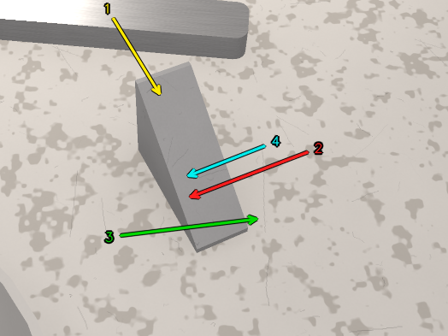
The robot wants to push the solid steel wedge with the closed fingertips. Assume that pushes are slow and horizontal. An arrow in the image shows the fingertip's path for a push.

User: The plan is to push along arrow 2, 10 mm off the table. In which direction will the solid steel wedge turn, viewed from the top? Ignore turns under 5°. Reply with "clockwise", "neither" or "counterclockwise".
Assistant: clockwise
